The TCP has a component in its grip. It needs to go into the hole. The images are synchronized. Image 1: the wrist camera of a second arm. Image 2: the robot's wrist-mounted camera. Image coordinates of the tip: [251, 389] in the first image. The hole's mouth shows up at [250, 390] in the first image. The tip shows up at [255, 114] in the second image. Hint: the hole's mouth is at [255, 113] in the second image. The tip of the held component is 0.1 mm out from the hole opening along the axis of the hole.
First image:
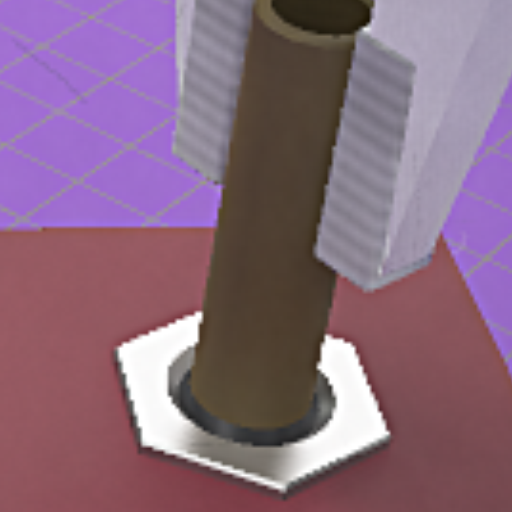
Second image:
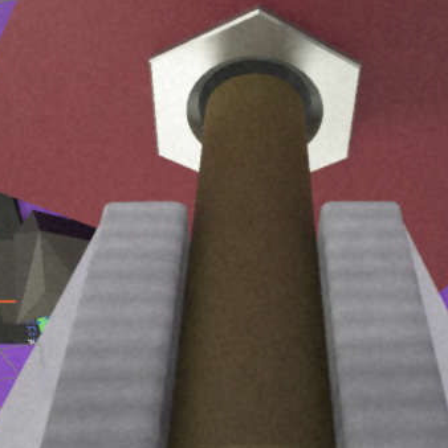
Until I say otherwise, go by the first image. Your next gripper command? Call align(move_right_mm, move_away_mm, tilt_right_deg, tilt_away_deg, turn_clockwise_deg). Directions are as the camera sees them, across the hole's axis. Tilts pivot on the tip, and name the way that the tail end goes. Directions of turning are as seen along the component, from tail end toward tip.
align(0.0, 0.0, 0, 0, 0)
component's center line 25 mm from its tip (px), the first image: [283, 213]
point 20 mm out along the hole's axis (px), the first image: [276, 251]
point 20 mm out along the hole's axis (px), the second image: [254, 212]
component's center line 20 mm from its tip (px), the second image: [254, 213]
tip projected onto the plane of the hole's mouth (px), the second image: [255, 113]
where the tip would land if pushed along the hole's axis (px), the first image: [250, 390]
